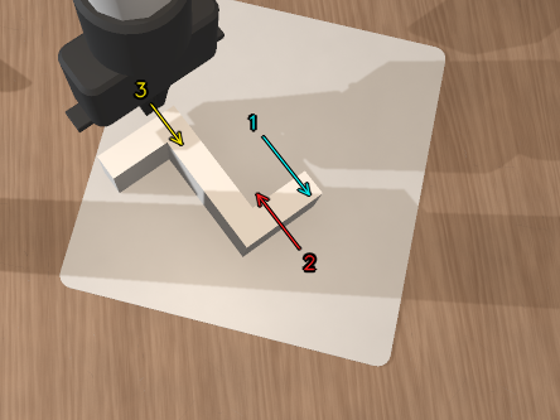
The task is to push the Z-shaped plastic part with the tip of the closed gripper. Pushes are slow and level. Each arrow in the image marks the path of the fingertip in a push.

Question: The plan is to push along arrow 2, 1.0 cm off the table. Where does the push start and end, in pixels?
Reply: From [299, 248] to [257, 194]

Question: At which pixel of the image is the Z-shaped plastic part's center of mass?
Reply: [208, 182]

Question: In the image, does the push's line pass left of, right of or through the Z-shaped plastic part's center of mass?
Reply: Right of it

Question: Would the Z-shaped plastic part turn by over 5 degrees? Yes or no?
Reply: Yes
